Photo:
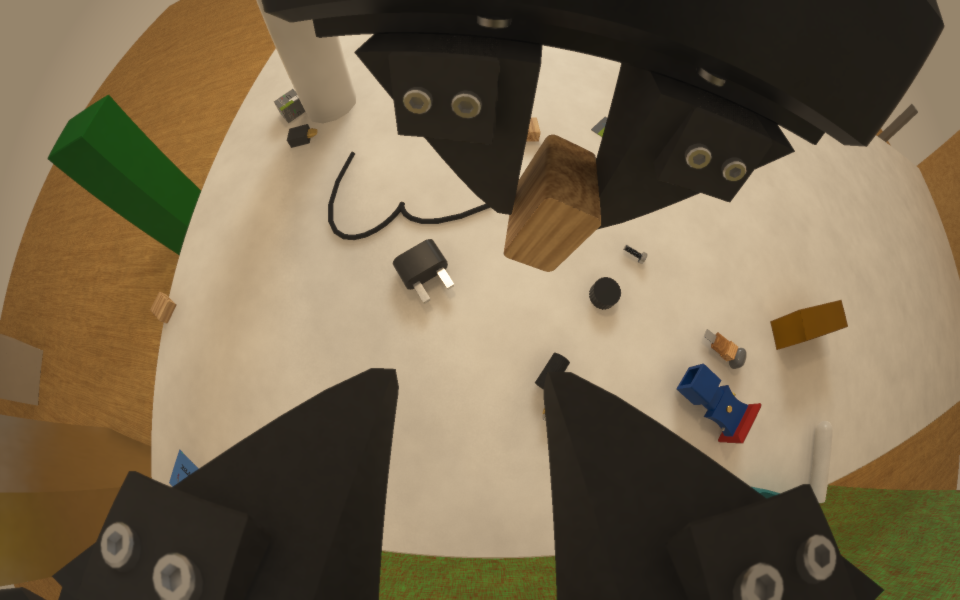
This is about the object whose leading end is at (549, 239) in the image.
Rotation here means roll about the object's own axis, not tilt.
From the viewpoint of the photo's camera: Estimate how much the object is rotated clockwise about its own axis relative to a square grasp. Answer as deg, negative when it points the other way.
17

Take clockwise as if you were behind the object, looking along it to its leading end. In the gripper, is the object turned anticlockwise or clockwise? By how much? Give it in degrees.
17 degrees anticlockwise
